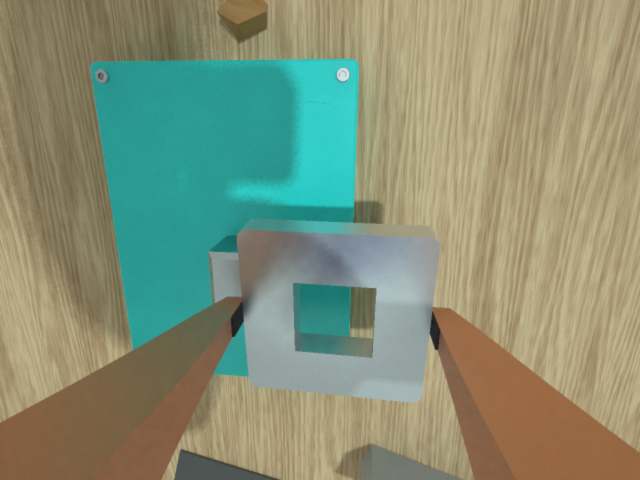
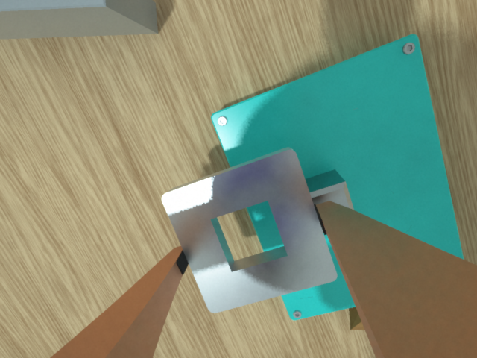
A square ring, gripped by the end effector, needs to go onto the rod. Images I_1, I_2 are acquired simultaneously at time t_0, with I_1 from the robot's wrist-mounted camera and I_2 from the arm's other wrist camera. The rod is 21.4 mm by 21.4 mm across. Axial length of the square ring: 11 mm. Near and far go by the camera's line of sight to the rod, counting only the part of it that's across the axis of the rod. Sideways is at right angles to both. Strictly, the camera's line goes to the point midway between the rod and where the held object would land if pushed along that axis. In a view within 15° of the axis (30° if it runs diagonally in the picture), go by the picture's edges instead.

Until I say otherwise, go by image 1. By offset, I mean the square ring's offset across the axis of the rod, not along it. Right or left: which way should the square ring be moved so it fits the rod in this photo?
left
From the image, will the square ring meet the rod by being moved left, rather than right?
Yes
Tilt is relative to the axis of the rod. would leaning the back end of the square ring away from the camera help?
no
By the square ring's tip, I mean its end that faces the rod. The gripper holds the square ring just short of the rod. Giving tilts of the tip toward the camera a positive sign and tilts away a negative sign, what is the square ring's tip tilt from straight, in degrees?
+5°
